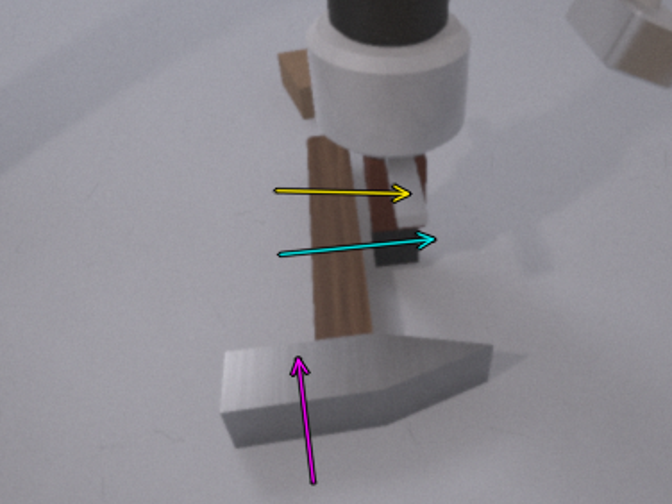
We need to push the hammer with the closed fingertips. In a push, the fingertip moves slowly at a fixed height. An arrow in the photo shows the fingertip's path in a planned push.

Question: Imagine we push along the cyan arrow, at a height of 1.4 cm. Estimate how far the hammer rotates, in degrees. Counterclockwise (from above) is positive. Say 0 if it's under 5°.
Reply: -46
